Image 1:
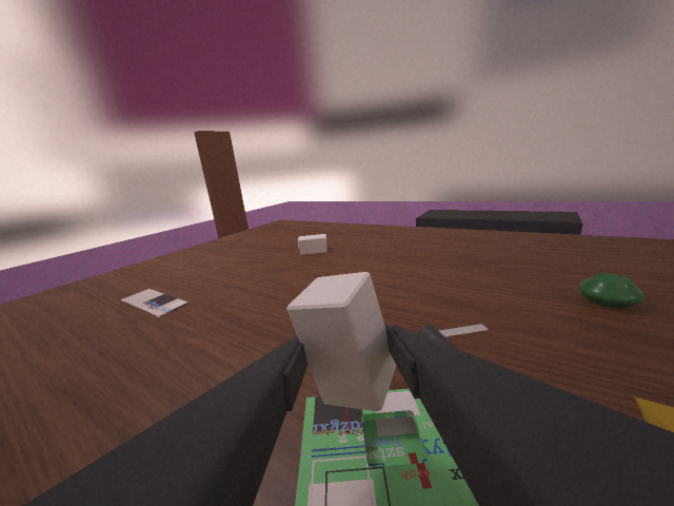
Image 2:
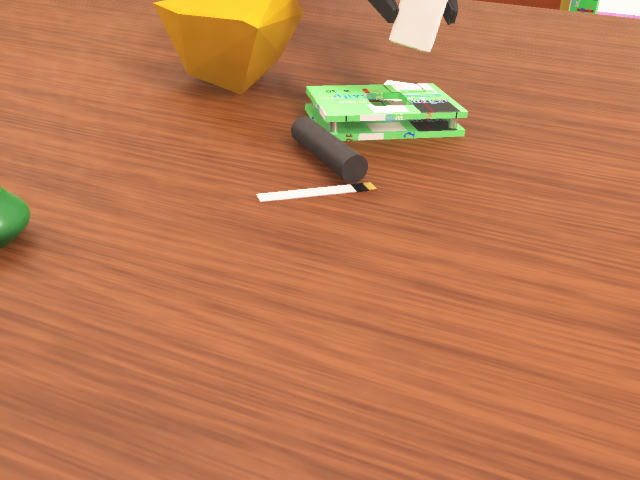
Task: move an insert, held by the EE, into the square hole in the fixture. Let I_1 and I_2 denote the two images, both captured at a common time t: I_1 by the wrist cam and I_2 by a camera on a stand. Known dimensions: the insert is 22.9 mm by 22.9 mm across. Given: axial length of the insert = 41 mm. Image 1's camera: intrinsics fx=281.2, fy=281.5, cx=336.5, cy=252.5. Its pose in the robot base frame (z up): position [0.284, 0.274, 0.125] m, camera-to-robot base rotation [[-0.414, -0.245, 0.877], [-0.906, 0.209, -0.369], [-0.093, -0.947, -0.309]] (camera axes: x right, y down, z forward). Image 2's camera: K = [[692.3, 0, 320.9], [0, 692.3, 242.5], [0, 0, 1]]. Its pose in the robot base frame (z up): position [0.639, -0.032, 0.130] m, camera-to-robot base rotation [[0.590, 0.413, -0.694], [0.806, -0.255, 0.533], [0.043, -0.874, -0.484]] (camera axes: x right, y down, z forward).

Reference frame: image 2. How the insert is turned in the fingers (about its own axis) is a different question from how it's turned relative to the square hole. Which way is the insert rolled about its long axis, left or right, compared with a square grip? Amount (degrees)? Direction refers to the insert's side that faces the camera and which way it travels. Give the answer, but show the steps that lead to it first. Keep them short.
Across its leading end, its midline runs from (392, 38) to (429, 49)
Square in the fingers, that would run from (393, 40) to (428, 47)
So it's rolled about 26° left
Answer: left, 26°
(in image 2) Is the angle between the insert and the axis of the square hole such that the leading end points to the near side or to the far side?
near side
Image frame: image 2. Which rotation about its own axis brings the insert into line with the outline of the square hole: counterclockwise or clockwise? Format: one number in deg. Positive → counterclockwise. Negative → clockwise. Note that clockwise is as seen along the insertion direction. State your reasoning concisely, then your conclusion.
Across its leading end, its midline runs from (392, 38) to (429, 49)
Matched to the square hole, that would run from (393, 40) to (428, 47)
So it's rolled about 26° clockwise
Answer: 26
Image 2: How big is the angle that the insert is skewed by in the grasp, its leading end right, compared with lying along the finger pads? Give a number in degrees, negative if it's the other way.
-11
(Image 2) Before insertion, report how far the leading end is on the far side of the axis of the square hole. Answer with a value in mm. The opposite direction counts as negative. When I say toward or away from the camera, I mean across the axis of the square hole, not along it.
5.6
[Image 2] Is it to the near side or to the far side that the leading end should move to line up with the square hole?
near side
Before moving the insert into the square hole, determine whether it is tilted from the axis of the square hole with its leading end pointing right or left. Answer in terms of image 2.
left
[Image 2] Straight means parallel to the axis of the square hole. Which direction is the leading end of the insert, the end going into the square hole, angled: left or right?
left
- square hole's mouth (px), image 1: (392, 436)
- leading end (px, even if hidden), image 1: (361, 384)
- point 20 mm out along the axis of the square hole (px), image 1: (390, 398)
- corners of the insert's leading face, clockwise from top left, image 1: (347, 363), (395, 365), (380, 411), (325, 403)
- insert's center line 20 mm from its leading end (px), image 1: (346, 339)
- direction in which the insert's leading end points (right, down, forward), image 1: [0.29, 0.92, 0.26]
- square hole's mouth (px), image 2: (387, 99)
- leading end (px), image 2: (410, 43)
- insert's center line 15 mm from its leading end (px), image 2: (419, 16)
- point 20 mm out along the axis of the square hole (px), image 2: (391, 63)
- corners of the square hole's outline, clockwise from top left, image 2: (362, 93), (401, 92), (414, 104), (373, 106)
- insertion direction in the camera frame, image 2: [-0.04, 0.87, 0.48]
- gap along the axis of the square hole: 30.0 mm
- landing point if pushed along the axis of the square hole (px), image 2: (405, 97)
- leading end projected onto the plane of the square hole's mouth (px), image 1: (366, 442)
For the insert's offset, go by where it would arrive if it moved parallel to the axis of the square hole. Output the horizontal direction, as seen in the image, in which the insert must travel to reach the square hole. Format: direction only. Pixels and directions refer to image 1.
right
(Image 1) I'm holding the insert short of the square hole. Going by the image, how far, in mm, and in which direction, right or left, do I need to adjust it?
10.8 mm, right
